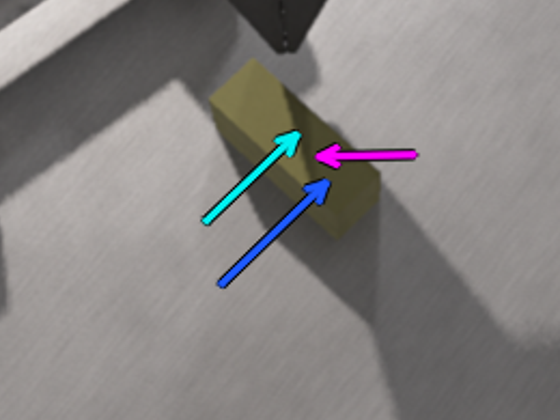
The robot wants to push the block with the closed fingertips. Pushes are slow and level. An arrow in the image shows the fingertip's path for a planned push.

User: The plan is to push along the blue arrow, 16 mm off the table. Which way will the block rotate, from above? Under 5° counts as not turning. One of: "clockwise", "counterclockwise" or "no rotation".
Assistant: counterclockwise
